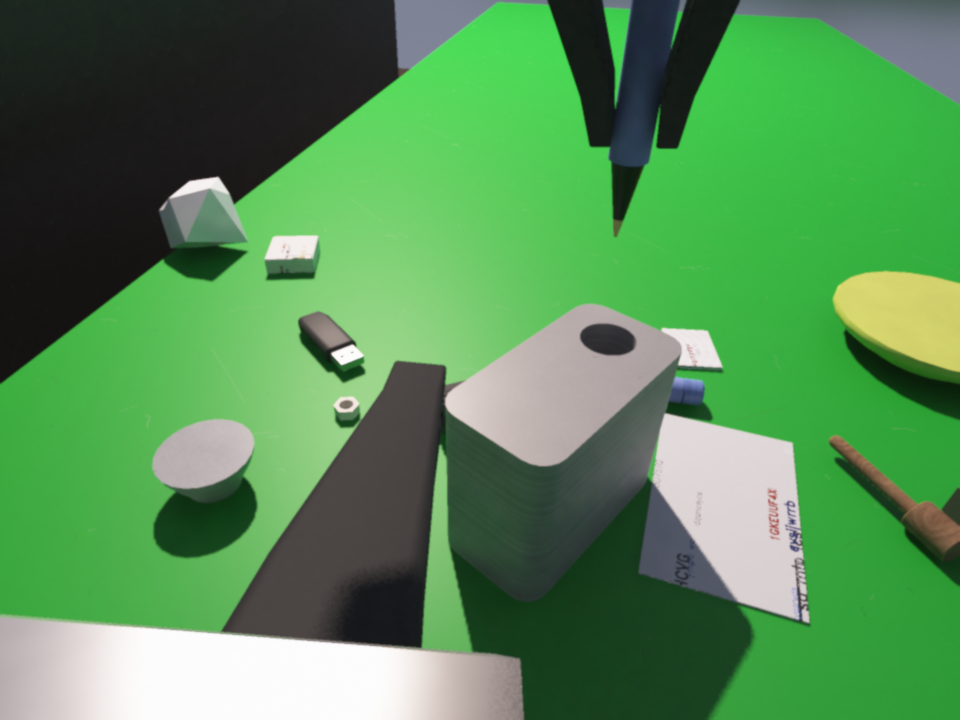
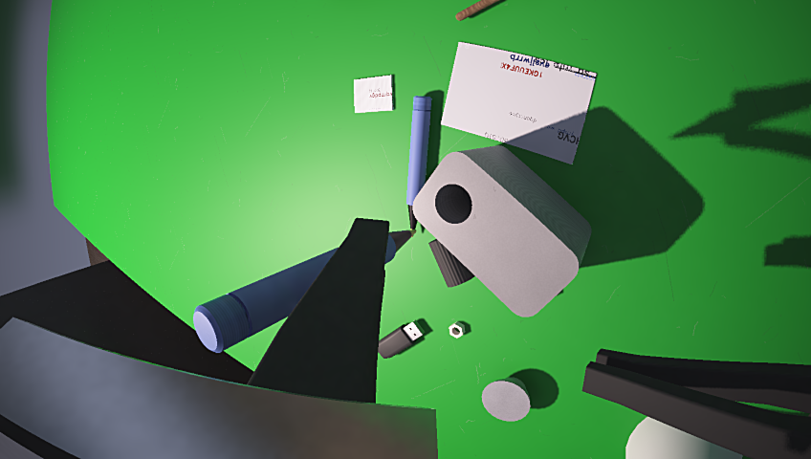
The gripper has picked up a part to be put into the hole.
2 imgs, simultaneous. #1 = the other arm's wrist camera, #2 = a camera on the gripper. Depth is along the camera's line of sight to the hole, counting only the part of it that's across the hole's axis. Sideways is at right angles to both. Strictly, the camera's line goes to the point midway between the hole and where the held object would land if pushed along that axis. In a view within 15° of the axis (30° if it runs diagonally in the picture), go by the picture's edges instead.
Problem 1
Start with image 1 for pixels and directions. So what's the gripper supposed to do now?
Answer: Move the part 0.0033 m to the right. Then guide it straight in.
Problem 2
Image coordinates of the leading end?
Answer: (615,236)
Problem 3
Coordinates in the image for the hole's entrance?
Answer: (608,338)
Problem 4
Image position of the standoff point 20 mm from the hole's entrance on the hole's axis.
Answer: (617,287)
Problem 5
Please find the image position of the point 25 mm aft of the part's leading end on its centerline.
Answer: (629,153)
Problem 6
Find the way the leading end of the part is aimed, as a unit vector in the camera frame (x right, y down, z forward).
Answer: [-0.02, 0.80, 0.60]
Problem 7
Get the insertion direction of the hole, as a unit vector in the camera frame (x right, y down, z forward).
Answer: [-0.02, 0.80, 0.60]
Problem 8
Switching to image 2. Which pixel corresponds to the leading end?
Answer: (415,230)
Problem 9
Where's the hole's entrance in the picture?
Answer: (453,204)
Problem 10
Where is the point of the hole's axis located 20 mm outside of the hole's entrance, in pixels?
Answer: (434,212)
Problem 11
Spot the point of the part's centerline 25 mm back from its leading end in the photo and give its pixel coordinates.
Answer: (379,248)
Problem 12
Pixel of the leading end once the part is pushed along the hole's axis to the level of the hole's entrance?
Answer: (454,211)
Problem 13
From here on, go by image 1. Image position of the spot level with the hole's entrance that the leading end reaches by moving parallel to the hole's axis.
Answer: (597,339)
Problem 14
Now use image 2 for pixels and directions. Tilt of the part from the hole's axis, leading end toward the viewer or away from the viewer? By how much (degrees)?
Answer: 0°
